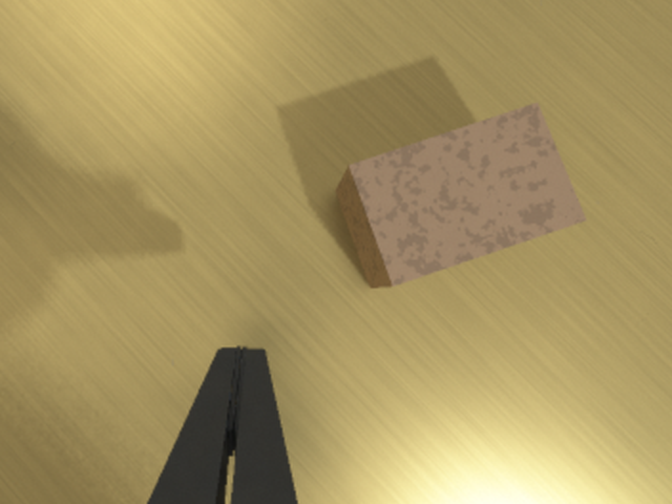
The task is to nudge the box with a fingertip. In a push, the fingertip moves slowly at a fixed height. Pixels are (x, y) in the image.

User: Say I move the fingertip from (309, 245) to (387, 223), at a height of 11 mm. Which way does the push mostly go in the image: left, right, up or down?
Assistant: right

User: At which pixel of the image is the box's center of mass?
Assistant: (446, 203)

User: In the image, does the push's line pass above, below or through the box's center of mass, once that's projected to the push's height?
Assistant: Through it

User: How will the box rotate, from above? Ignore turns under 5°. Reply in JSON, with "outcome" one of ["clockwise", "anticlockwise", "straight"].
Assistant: {"outcome": "straight"}
